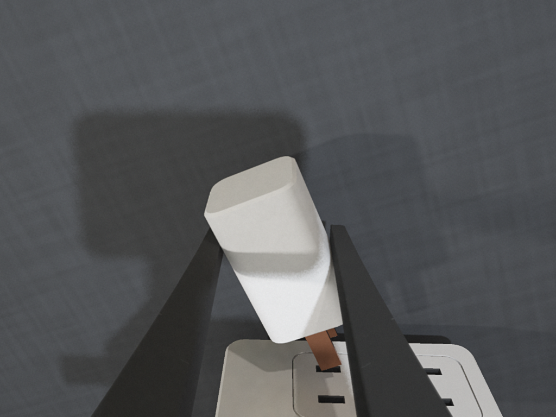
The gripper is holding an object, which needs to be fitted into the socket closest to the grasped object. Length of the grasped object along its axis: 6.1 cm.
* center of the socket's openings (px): (329, 383)
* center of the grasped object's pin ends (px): (330, 351)
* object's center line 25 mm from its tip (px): (300, 289)
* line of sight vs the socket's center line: 47°
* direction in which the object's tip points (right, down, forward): [0.38, 0.83, 0.42]
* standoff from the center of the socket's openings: 8.0 mm
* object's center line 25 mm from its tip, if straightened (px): (335, 282)
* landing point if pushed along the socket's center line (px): (328, 372)

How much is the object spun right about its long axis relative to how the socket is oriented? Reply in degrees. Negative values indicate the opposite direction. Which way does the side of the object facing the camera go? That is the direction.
0

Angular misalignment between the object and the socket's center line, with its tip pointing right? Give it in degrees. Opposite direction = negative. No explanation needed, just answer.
23

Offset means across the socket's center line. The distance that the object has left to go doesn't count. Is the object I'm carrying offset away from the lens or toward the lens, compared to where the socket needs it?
It's offset away from the lens.

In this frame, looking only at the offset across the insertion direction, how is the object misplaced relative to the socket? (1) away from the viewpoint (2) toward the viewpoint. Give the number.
1

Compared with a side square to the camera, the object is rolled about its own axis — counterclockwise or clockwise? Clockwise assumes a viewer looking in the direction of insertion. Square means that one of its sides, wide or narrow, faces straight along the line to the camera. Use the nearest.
clockwise

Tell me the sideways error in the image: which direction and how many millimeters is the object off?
Left, 0.7 mm

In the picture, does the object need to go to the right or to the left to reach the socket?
It needs to go to the right.

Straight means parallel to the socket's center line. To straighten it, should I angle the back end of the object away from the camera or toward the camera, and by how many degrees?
Away from the camera, 6 degrees
